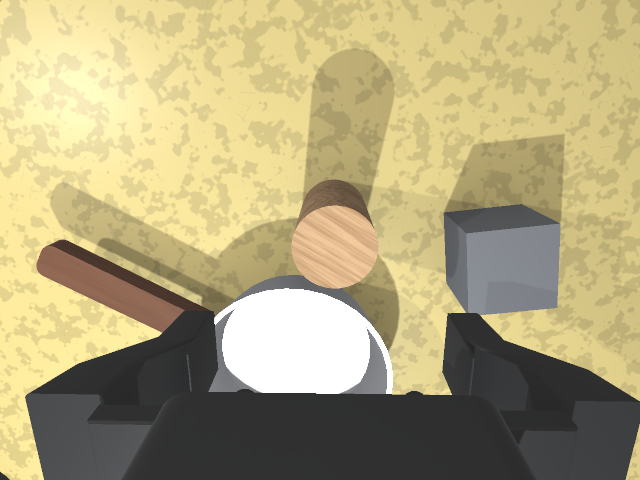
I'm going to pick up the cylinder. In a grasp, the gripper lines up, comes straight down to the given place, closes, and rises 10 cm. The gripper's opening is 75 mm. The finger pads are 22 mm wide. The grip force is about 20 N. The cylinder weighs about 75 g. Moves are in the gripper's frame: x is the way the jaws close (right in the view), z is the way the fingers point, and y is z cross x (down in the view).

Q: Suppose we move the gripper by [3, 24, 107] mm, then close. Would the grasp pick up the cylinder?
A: No

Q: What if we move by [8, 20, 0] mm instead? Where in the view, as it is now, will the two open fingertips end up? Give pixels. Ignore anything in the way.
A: [244, 391] and [464, 394]

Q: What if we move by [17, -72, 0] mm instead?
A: [258, 113] and [527, 113]

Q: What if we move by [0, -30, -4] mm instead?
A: [205, 259] and [456, 260]

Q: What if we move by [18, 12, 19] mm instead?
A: [279, 343] and [478, 346]

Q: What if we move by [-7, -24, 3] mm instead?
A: [191, 267] and [426, 269]

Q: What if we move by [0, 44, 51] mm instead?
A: [250, 369] and [409, 371]

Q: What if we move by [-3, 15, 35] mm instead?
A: [232, 329] and [412, 331]

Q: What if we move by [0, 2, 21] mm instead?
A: [230, 316] and [430, 318]
